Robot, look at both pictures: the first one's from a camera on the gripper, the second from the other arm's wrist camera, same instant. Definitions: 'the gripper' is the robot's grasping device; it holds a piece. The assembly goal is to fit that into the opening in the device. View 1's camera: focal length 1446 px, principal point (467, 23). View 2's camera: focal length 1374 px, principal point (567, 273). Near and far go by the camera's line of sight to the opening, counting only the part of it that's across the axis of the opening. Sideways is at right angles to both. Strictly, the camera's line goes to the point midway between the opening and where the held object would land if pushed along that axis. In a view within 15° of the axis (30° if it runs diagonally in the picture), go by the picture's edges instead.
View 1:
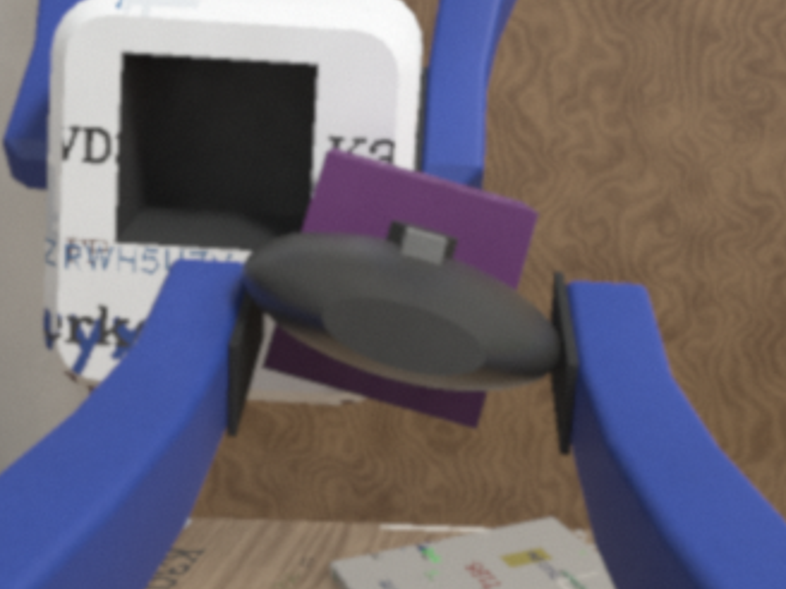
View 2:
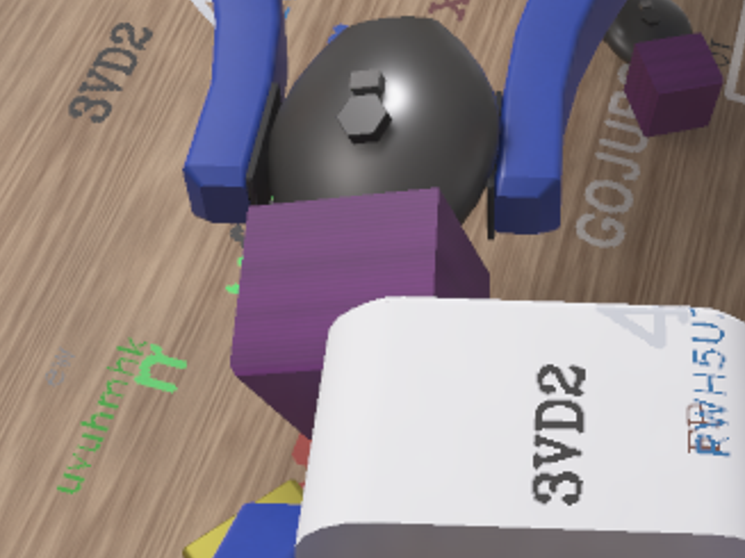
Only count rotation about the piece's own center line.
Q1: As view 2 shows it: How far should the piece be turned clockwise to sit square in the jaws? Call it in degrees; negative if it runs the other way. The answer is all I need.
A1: 13
